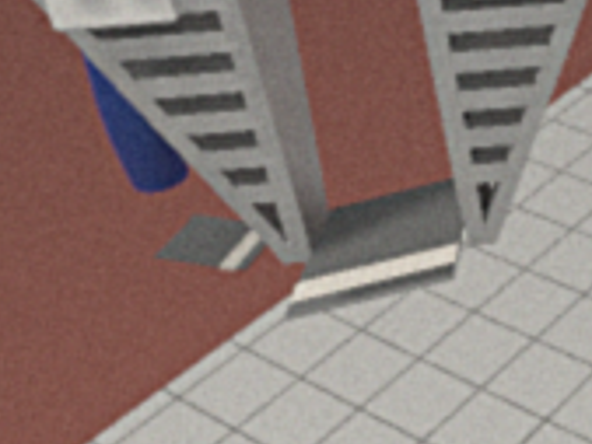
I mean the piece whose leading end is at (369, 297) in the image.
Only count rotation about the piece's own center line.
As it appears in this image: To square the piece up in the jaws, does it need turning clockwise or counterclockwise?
Clockwise

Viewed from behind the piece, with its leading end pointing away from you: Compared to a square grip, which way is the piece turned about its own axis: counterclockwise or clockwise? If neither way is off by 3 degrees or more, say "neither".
Clockwise

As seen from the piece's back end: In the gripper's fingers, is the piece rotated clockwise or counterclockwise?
Clockwise

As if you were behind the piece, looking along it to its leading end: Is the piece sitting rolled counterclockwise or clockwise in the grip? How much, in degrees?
Clockwise, 9 degrees
